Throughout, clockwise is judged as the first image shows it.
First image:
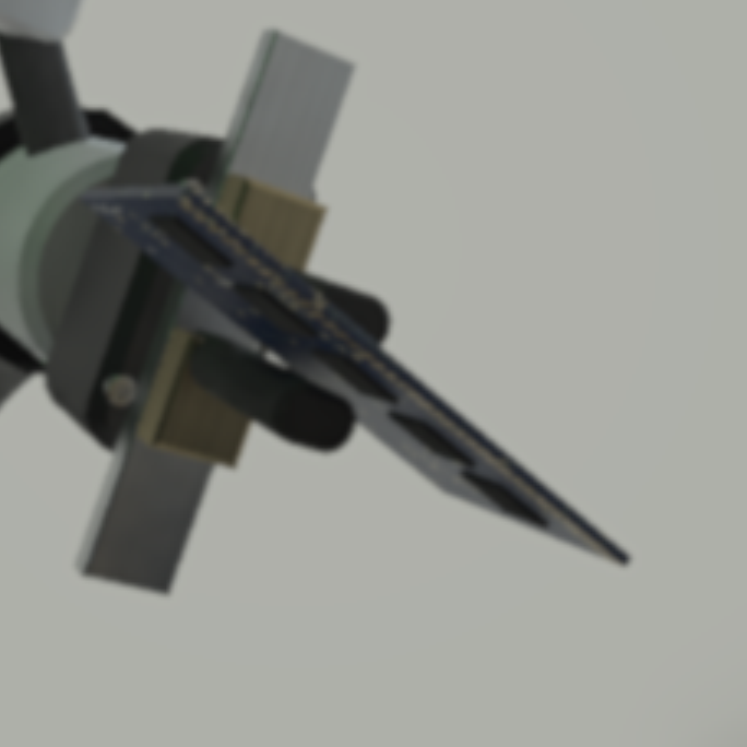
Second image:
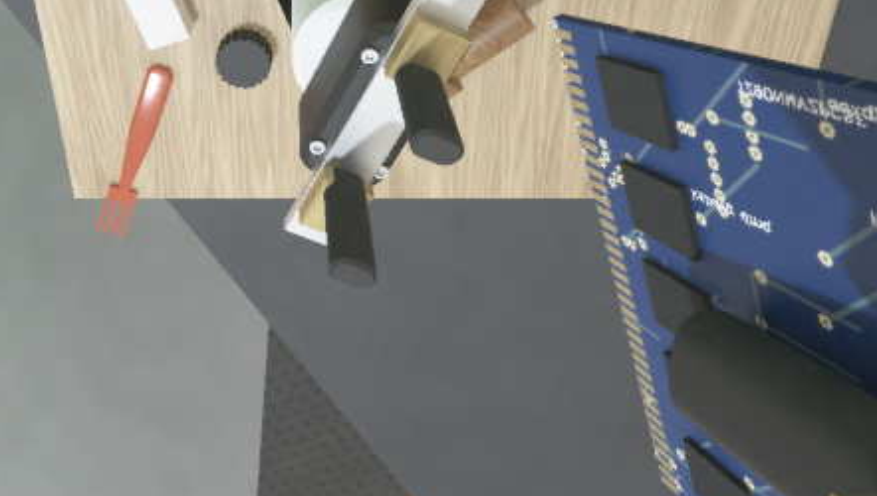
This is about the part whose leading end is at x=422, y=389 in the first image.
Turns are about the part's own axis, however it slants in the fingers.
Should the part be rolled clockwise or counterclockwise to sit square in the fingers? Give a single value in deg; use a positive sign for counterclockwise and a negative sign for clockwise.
19.6
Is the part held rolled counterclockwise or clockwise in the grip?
clockwise
